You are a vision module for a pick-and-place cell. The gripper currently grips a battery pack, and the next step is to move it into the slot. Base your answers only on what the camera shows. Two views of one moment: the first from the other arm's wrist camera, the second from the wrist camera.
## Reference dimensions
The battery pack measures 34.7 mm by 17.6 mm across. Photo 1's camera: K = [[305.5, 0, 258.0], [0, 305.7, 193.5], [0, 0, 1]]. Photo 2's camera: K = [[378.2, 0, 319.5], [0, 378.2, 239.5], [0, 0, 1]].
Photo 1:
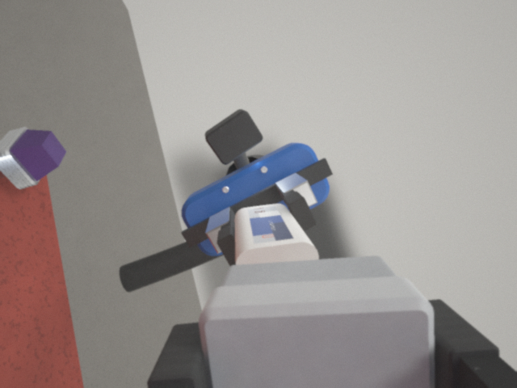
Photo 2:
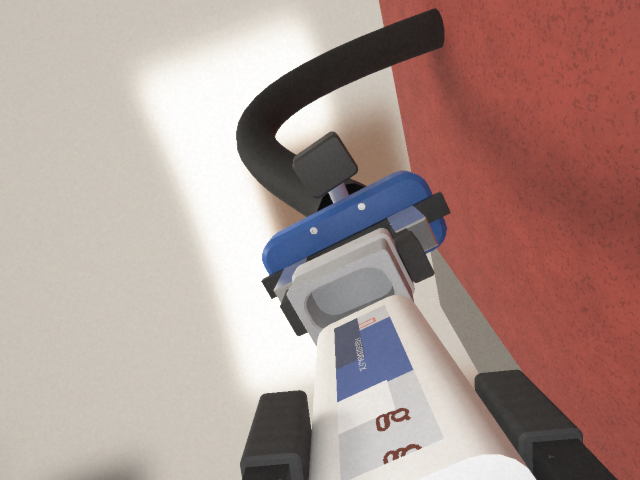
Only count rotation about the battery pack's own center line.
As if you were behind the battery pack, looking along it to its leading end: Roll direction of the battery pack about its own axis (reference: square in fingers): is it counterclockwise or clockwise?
counterclockwise

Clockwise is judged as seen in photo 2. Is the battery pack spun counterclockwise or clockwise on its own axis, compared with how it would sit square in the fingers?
counterclockwise

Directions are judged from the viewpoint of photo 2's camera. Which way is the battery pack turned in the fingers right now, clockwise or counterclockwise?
counterclockwise

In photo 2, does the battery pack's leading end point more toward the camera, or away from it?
away
